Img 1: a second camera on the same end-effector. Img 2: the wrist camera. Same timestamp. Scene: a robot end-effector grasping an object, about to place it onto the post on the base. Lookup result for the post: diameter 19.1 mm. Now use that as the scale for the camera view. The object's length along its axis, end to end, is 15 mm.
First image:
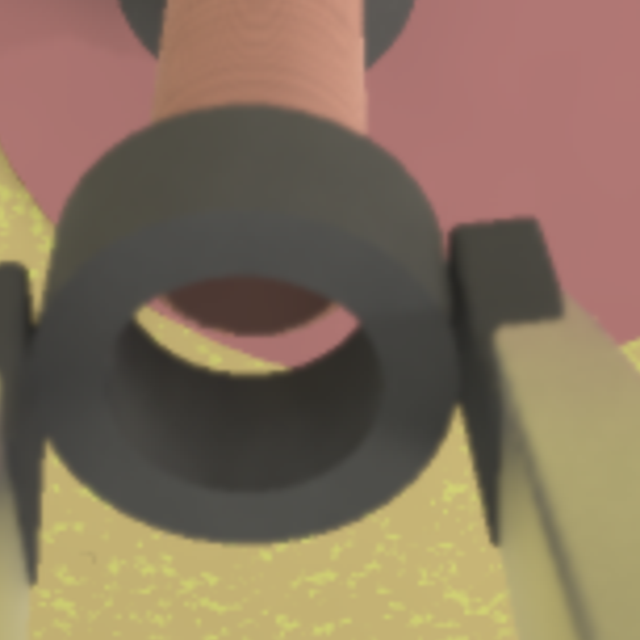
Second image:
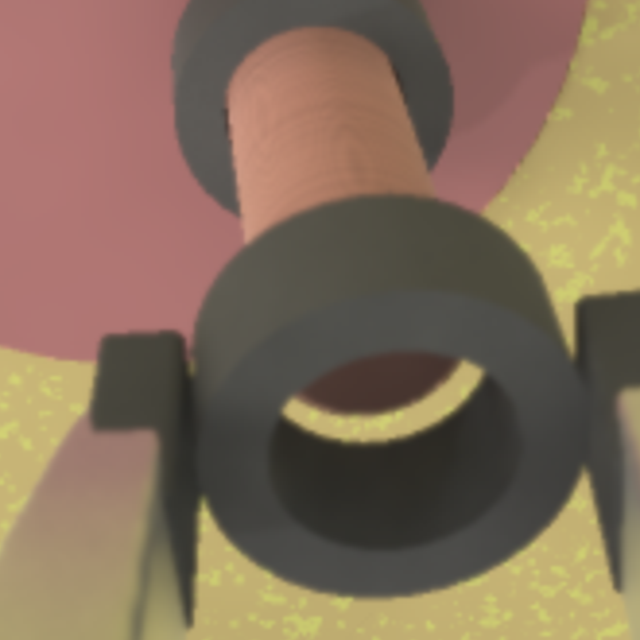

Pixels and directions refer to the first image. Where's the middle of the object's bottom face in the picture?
[248, 272]
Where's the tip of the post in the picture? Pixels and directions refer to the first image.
[251, 256]
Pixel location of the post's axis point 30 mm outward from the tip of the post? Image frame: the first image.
[235, 523]
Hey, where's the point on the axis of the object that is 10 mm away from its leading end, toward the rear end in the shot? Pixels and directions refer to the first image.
[245, 349]
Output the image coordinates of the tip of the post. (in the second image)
[369, 335]
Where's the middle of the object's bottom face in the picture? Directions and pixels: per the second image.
[374, 348]
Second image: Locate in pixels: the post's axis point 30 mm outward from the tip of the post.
[422, 551]
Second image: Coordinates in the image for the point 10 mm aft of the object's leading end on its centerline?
[388, 418]
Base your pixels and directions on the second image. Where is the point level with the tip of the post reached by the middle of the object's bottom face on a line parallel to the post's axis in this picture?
[370, 335]
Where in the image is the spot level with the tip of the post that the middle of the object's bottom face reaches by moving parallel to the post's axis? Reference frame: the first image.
[249, 256]
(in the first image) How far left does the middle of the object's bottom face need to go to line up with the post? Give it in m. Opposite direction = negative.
-0.0001
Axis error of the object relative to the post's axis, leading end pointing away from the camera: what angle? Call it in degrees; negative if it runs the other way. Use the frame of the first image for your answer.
+2.7
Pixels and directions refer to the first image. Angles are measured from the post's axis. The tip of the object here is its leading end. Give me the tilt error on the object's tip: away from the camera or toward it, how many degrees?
Away from the camera, 2.7°
